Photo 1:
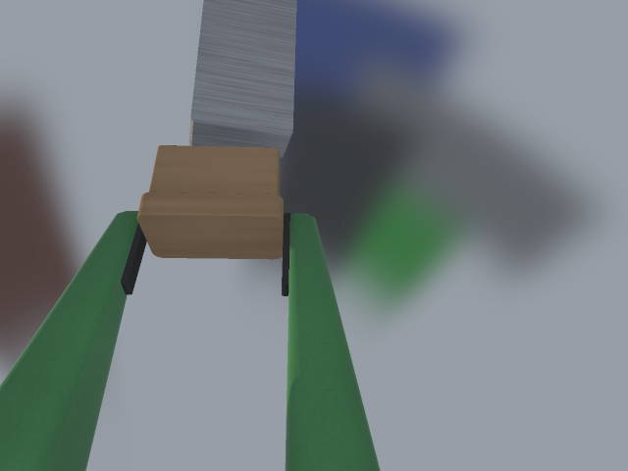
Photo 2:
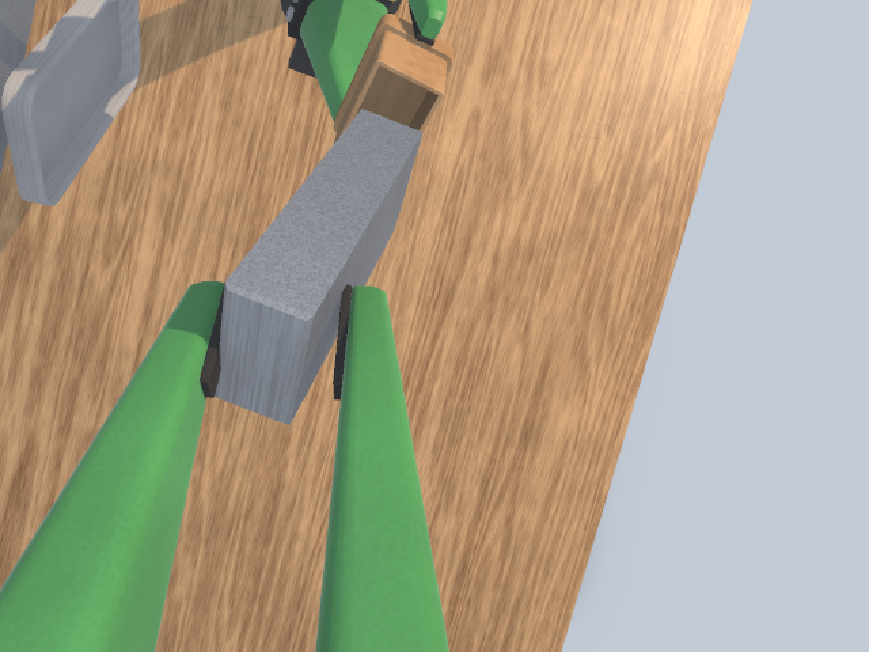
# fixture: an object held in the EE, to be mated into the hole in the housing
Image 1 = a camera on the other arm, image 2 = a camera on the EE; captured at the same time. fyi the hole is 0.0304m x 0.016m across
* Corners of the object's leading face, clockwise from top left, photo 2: [365, 111], [419, 132], [392, 225], [344, 206]
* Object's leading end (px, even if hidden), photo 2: [380, 171]
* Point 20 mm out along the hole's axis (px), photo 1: [227, 117]
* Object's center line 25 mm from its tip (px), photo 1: [244, 72]
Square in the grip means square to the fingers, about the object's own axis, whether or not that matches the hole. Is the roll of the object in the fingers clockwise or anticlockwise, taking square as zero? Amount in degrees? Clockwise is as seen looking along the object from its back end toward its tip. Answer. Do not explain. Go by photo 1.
12.5° clockwise
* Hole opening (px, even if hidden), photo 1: [222, 167]
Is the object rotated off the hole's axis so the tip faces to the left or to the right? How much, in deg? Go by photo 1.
1.1° right
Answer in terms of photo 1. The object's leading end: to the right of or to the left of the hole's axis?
Right
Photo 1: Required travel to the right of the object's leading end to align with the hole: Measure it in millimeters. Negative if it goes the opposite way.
-4
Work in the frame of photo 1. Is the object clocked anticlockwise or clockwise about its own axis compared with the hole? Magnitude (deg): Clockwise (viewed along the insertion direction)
11.9° anticlockwise
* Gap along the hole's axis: 12 mm
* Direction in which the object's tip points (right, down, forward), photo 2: [0.24, -0.63, 0.74]
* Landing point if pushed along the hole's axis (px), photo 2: [385, 145]
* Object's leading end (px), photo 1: [239, 140]
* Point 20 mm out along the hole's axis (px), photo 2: [375, 173]
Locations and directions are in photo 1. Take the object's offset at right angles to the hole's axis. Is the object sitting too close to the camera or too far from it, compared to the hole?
Too far
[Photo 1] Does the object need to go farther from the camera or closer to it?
Closer to the camera, by 1 mm.
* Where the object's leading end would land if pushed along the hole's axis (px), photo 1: [236, 172]
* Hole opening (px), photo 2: [384, 129]
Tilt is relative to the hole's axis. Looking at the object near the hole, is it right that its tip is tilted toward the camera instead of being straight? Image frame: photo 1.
No
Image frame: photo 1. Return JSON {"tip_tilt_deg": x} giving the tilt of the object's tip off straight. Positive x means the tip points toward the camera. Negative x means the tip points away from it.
{"tip_tilt_deg": -11.9}
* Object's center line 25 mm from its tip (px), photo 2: [346, 224]
